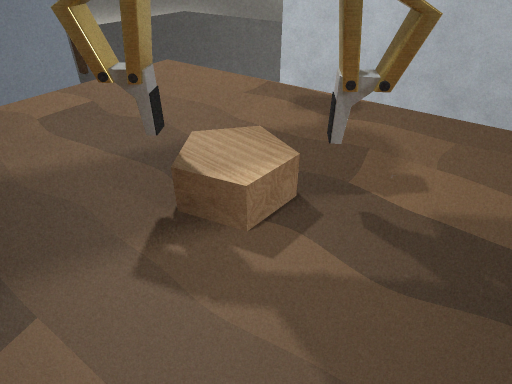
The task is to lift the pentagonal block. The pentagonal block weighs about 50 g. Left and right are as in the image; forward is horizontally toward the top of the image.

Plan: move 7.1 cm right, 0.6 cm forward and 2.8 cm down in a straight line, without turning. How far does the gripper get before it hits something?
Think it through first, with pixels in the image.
Path of the gripper's tip: (243, 134) to (363, 173)
Height above the table: 3.6 cm to 0.8 cm
After 2.2 cm, a finger hits the pentagonal block at (197, 148).
Answer: About 2.2 cm
